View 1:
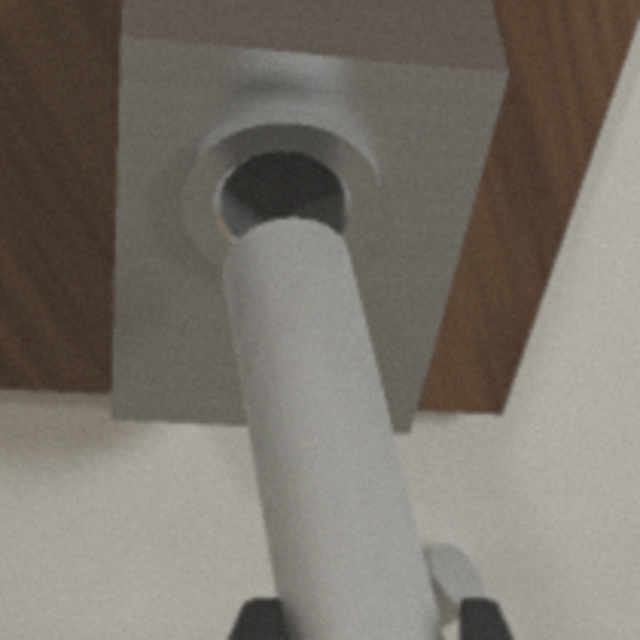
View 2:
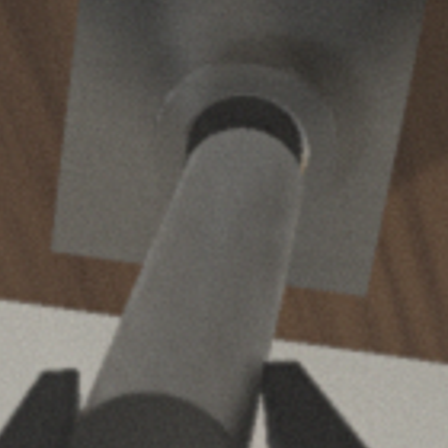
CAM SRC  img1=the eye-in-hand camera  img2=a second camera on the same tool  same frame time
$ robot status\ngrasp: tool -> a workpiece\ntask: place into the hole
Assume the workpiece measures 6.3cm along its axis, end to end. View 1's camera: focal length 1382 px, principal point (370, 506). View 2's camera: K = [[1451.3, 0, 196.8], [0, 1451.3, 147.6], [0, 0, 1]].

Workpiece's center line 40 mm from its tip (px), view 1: (345, 554)
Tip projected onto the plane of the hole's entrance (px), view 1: (282, 207)
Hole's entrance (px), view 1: (282, 207)
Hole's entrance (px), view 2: (244, 152)
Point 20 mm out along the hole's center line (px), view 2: (242, 218)
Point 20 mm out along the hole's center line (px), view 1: (289, 326)
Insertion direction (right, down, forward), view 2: [0.04, -0.37, 0.93]
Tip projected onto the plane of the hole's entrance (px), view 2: (244, 152)
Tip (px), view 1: (286, 267)
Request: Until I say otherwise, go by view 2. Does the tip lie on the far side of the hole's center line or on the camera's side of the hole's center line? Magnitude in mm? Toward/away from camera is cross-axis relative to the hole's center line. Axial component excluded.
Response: 0.0 mm
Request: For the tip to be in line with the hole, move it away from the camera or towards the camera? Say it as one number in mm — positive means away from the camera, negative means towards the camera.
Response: 0.0
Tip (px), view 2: (243, 185)
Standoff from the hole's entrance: 10.6 mm
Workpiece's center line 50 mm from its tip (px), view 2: (178, 392)
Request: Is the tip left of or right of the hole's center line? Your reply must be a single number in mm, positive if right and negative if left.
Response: 0.0
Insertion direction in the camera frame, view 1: [-0.08, -0.78, 0.62]
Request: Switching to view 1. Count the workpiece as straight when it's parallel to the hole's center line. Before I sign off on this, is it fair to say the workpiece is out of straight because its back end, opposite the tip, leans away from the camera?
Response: Yes
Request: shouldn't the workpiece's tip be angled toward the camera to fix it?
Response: no
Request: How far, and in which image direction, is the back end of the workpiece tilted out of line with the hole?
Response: 6° to the right
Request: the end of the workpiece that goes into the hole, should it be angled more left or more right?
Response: right
